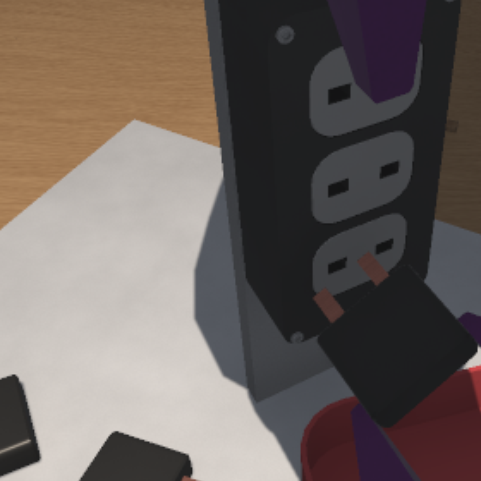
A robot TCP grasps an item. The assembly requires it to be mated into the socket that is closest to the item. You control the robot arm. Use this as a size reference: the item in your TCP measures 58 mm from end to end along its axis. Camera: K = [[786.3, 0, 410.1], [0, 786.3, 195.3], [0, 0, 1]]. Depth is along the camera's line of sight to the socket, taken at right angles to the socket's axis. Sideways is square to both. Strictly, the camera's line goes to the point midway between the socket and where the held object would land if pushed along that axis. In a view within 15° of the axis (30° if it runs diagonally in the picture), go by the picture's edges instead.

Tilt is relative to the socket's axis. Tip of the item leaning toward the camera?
Yes
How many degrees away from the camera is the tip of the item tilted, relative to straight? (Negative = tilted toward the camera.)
-2°
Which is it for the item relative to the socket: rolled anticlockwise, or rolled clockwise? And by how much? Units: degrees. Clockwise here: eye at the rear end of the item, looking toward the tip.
Anticlockwise, 27 deg
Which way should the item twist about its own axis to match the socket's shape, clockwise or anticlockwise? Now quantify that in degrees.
Clockwise, 27 deg
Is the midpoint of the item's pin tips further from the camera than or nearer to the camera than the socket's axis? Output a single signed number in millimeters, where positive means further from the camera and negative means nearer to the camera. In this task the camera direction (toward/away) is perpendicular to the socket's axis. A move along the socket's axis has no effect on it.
-4.9
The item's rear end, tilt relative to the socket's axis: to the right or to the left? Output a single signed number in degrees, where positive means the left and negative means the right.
-1
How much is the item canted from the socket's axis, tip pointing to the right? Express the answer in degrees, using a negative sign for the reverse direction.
-1
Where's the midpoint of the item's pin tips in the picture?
[342, 275]
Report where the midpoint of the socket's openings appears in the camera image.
[361, 256]
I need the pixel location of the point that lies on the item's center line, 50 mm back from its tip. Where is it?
[414, 366]
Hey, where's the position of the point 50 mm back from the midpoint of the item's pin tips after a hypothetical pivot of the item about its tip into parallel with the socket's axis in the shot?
[411, 366]
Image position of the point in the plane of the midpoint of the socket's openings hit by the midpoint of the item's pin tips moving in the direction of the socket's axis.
[335, 267]
